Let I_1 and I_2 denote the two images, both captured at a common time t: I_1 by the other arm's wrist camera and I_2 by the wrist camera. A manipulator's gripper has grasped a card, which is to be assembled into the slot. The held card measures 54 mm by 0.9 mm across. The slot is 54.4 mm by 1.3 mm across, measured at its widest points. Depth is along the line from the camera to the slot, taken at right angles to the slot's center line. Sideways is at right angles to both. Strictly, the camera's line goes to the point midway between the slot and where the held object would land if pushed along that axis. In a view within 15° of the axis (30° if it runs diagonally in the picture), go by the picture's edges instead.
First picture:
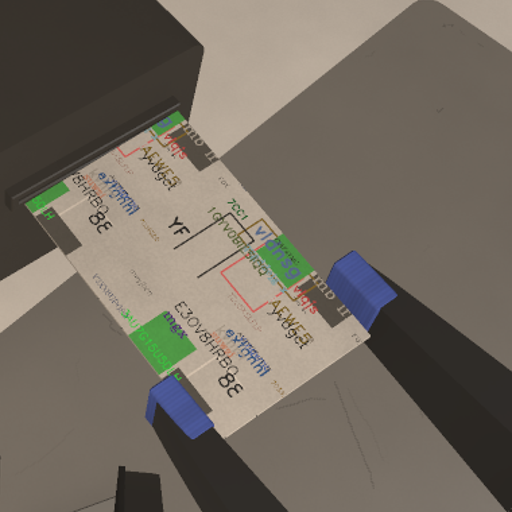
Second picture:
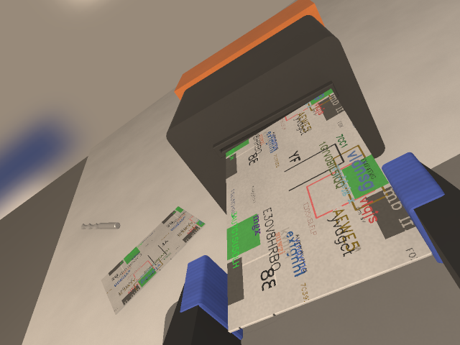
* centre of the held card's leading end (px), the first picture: (102, 156)
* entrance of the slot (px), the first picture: (98, 157)
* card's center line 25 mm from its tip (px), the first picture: (155, 220)
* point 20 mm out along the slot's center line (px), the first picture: (140, 204)
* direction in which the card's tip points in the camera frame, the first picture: [-0.58, -0.77, 0.27]
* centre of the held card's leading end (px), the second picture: (275, 123)
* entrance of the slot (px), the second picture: (272, 123)
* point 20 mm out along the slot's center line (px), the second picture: (276, 145)
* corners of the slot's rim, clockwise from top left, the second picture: (222, 149), (327, 93), (328, 95), (223, 151)
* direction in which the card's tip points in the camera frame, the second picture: [-0.02, -0.61, 0.80]
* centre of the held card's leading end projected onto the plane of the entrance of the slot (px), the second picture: (275, 122)
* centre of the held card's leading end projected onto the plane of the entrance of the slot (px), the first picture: (101, 155)

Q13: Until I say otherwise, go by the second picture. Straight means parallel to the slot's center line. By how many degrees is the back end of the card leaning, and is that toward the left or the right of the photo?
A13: 2°, toward the right.

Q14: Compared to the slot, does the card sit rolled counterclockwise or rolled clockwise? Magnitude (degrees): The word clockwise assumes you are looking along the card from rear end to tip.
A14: counterclockwise, 4°

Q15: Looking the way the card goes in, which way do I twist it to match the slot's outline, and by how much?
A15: Clockwise, 4°

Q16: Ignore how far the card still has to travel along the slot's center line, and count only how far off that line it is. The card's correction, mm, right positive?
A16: -1.3 mm

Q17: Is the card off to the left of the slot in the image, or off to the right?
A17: It's off to the right.

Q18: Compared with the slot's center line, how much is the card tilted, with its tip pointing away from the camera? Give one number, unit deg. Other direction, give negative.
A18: -5

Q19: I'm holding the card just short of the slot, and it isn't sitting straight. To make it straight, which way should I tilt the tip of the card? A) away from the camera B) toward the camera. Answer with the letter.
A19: A
